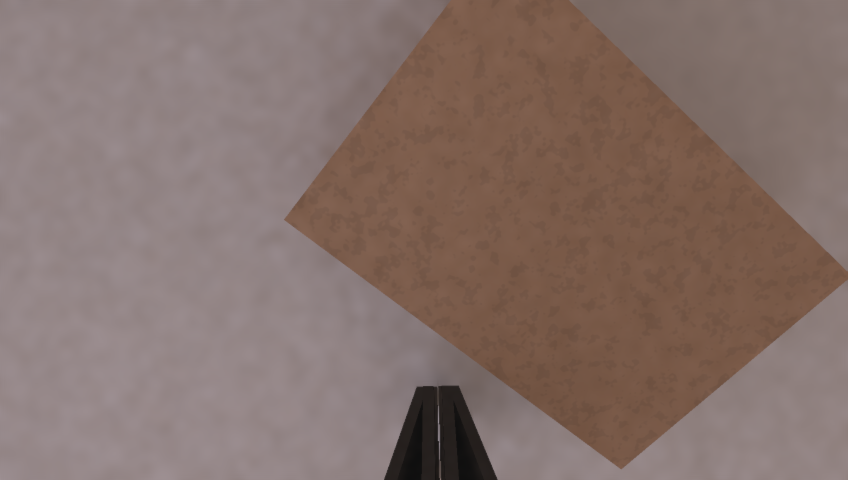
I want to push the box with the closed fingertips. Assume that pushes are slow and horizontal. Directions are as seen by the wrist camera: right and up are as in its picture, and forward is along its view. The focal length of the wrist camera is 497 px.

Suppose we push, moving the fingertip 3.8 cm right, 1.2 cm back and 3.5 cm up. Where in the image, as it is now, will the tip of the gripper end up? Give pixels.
(649, 249)

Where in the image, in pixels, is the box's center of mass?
(555, 228)

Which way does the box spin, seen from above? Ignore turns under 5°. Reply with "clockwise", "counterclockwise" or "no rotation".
counterclockwise
